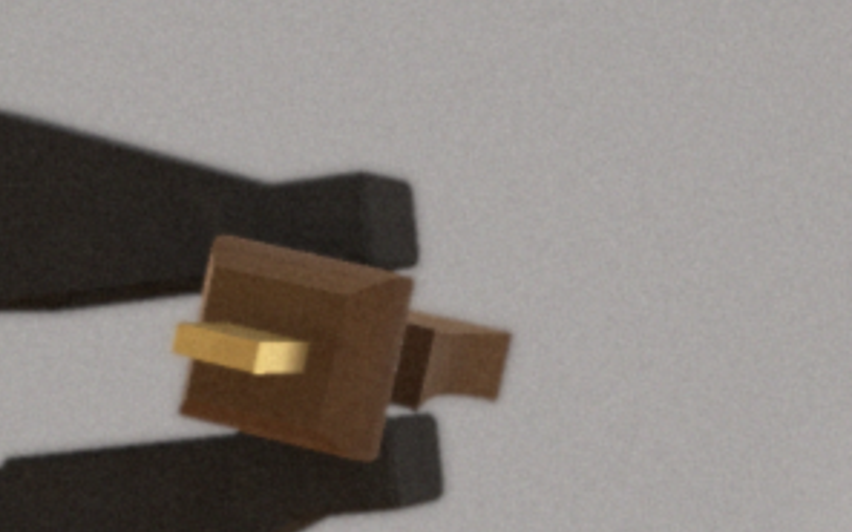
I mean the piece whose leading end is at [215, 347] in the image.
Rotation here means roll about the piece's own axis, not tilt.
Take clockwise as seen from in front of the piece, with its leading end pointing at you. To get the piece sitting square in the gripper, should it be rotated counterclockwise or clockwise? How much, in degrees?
Counterclockwise, 19°

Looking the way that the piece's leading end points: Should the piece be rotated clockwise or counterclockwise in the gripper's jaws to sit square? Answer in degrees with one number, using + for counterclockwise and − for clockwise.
-19
